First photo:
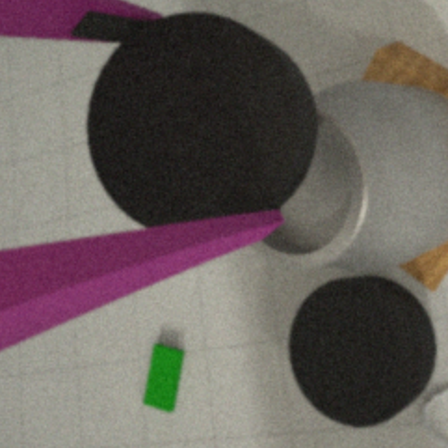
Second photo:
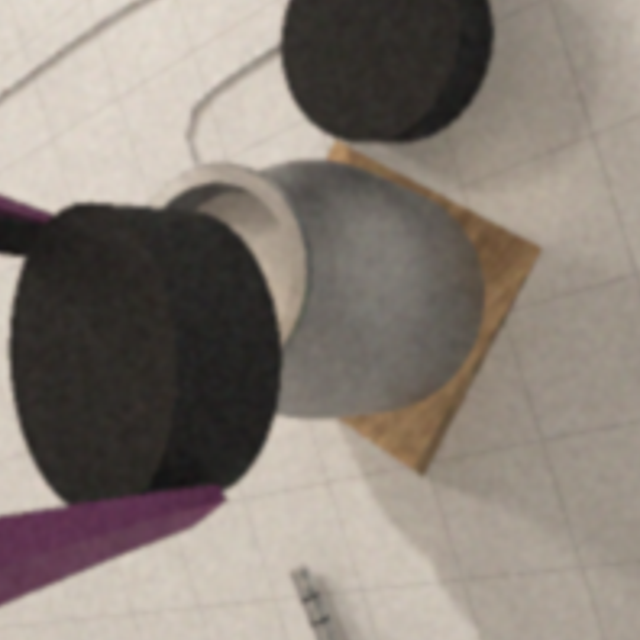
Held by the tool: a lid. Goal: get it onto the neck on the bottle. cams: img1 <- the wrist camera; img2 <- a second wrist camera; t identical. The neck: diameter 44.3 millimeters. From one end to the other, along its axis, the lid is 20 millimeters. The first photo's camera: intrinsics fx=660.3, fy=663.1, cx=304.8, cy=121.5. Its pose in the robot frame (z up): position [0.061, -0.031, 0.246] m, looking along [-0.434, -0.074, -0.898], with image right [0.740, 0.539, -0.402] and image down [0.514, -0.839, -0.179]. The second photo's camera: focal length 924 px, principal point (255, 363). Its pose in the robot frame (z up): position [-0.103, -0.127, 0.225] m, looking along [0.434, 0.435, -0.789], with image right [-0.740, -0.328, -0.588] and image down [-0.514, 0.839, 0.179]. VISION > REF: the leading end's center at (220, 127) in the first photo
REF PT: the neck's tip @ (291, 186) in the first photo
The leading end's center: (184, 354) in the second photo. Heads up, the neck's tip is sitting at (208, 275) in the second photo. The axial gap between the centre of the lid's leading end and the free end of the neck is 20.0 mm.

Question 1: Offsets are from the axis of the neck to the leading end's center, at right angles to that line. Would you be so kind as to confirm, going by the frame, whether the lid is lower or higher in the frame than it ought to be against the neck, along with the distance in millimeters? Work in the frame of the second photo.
Lower, 15 mm
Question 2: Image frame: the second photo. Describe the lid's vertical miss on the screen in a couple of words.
Too far down
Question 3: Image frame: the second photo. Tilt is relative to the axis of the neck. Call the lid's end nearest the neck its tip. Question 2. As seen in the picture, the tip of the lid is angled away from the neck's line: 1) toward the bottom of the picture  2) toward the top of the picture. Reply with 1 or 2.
2
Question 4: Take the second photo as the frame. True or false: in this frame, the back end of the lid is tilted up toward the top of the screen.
False
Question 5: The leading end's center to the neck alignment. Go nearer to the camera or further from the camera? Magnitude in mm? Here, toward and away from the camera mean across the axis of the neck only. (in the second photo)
Further, 10 mm
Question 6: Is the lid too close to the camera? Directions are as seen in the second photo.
Yes.
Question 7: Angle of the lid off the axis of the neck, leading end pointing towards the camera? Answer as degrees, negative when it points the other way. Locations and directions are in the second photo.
18
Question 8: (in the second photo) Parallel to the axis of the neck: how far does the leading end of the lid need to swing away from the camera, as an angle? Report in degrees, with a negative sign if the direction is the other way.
18
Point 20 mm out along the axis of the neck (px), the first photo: (247, 193)
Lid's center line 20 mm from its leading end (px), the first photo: (189, 124)
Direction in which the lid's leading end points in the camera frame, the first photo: [0.22, 0.05, 0.98]
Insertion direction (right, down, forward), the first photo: [0.51, 0.00, 0.86]
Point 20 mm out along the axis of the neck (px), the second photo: (146, 266)
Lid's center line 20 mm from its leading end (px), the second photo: (82, 359)
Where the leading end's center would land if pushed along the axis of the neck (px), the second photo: (245, 355)
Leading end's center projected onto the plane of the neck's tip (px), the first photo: (265, 127)
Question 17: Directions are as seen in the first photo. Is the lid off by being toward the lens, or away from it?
Away from the lens, 7 mm.
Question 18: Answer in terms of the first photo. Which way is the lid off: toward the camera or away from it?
Away from the camera, 7 mm.
